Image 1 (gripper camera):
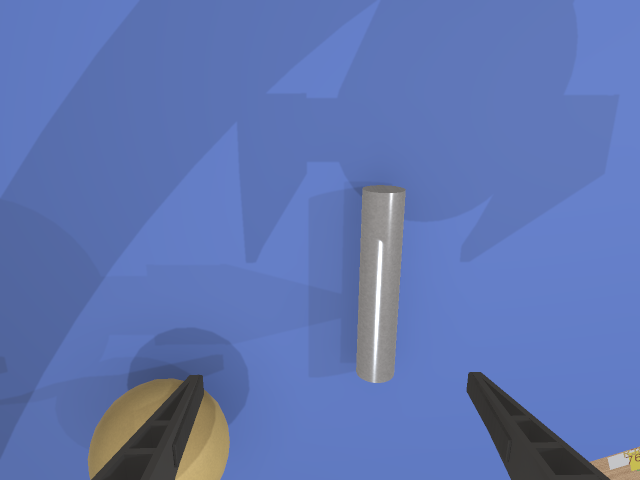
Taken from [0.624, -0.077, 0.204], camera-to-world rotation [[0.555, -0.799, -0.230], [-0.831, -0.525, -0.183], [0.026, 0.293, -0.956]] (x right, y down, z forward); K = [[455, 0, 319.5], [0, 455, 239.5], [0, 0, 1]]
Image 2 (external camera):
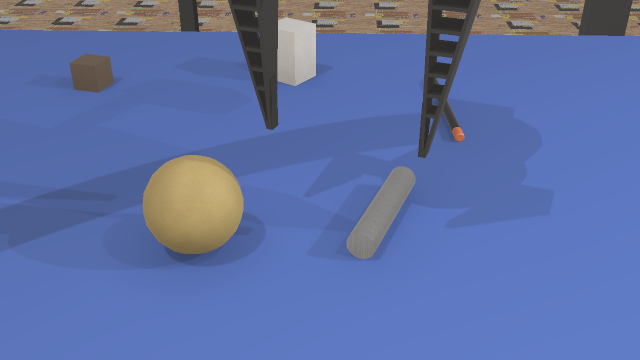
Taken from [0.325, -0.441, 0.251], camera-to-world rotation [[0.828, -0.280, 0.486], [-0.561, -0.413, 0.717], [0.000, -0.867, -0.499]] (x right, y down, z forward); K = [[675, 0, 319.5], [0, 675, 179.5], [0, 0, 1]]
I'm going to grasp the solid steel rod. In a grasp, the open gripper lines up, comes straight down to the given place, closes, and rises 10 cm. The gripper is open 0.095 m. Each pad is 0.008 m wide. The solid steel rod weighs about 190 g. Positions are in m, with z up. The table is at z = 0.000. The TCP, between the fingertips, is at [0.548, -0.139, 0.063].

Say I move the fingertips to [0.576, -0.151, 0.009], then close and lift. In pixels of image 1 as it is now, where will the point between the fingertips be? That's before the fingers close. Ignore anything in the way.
[382, 282]

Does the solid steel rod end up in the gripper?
Yes.

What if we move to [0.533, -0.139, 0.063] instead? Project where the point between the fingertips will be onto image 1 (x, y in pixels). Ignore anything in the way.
[311, 413]

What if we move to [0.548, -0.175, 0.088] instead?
[432, 479]

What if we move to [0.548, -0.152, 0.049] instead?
[360, 377]

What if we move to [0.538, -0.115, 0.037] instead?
[268, 334]

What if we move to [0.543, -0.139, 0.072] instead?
[328, 410]

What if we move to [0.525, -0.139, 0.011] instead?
[302, 354]
